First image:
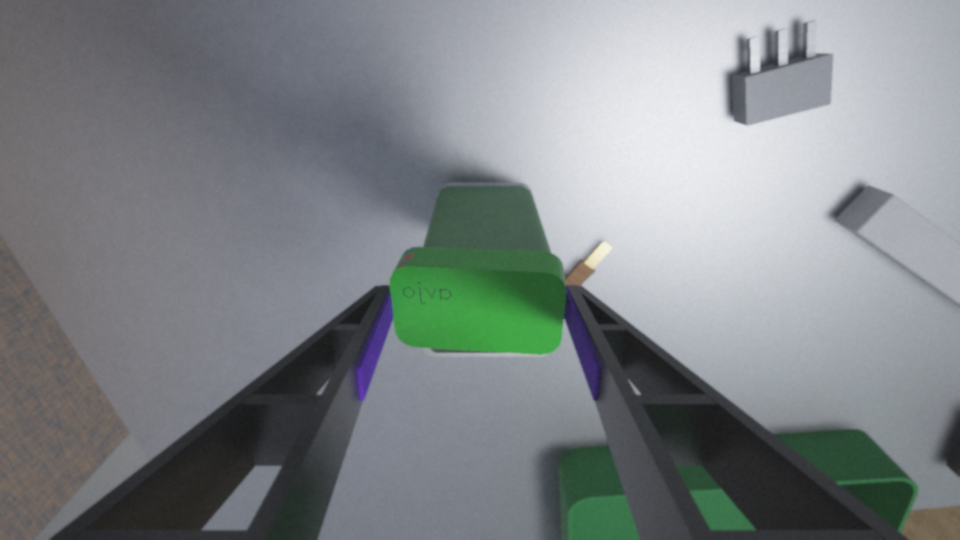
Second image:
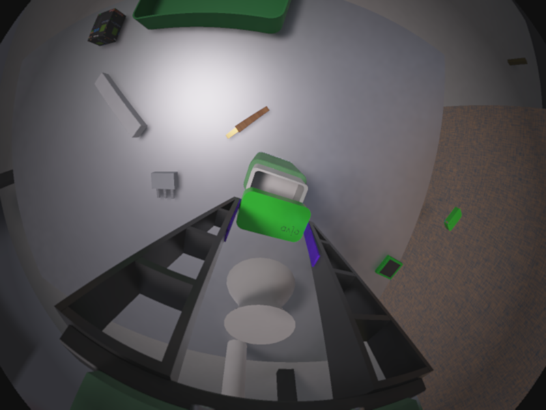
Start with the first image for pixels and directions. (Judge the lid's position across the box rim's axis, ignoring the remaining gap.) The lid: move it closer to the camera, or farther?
Farther
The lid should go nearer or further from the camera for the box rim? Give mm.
Further, 15.4 mm.
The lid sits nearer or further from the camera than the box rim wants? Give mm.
Nearer, 15.4 mm.
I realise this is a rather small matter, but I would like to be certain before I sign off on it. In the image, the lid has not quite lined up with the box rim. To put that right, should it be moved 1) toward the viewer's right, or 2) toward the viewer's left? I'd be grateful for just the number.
1
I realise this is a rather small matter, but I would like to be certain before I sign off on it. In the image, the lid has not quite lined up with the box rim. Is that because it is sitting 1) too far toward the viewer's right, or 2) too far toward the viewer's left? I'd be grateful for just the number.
2
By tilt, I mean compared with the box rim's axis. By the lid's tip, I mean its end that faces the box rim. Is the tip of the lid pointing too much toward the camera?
Yes
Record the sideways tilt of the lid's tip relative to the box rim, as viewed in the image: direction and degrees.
Right, 5°
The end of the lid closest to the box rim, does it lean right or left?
It leans right.
